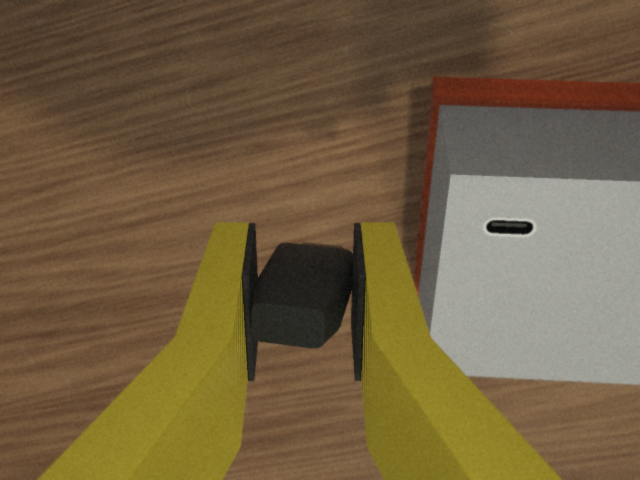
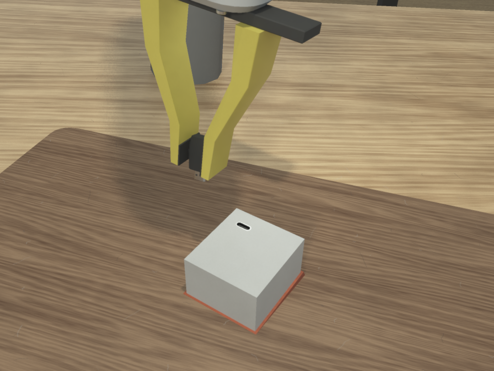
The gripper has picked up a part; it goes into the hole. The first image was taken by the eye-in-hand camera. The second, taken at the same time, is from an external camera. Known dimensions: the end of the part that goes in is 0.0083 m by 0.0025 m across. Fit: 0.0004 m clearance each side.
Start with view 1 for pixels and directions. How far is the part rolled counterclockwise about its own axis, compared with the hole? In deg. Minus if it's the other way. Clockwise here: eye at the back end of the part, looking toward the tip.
0.0

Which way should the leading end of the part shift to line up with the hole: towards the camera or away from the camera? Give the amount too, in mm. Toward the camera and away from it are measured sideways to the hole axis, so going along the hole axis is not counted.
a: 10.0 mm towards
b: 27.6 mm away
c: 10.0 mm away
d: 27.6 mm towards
c

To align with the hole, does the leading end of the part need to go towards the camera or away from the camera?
Away

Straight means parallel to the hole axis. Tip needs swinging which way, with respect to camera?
Toward the camera.

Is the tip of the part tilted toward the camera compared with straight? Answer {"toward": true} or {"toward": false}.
{"toward": false}

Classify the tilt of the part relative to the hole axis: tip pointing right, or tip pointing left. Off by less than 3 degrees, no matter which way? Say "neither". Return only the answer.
Right

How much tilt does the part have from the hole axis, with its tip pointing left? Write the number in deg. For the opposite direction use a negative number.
-4.8
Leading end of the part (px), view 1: (322, 250)
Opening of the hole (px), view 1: (509, 227)
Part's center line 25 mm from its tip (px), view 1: (292, 316)
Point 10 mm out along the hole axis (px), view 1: (517, 258)
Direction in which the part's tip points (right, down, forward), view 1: [0.18, -0.36, 0.91]
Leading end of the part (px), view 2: (200, 180)
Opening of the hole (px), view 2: (243, 226)
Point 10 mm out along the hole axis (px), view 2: (243, 213)
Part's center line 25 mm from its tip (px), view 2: (200, 141)
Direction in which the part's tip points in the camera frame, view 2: [-0.05, 0.92, 0.39]
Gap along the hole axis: 16.1 mm
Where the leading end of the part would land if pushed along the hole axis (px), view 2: (200, 200)
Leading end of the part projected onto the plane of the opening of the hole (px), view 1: (327, 199)

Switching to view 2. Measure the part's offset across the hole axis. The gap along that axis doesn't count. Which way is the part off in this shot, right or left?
It's off to the left.

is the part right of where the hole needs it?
no
